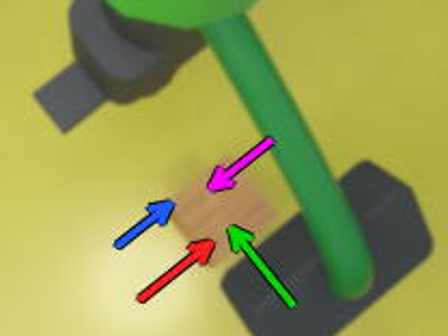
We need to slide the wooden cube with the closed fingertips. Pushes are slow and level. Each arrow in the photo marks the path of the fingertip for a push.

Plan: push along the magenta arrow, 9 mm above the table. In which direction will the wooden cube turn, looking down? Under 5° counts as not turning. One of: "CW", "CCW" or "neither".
CCW
